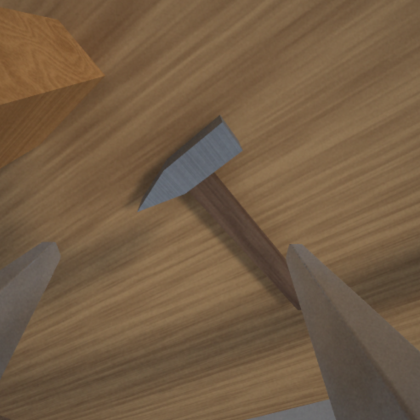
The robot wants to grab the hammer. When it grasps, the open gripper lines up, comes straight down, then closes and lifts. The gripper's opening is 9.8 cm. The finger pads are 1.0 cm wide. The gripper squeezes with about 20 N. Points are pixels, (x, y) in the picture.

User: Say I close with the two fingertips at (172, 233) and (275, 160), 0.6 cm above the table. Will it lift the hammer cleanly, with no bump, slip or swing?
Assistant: Yes
